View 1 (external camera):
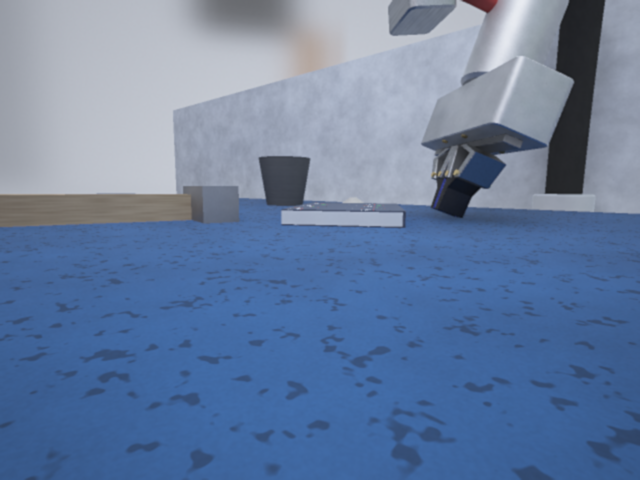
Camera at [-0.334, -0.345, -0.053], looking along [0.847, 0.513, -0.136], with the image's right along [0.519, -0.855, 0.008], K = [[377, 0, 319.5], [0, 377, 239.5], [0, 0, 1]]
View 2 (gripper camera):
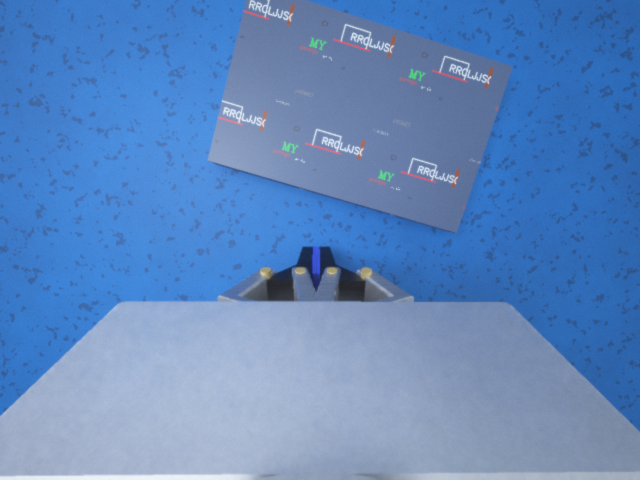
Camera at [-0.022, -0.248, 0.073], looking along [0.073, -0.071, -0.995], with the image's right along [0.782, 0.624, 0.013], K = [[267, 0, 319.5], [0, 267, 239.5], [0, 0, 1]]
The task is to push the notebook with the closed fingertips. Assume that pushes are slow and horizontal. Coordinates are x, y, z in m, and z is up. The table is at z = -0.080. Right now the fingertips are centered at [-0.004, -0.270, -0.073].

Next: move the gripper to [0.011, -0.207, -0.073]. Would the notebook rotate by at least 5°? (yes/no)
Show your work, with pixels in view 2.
The push goes from [316, 265] to [410, 192].
In view 2, it goes mostly right.
The center of mass is at [356, 117].
The push's line passes below the center of mass.
Pushing right, below the center of mass, turns it counterclockwise.
Answer: yes

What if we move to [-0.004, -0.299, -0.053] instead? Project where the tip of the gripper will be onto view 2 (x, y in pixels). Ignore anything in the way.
[280, 318]

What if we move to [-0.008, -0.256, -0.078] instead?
[326, 240]
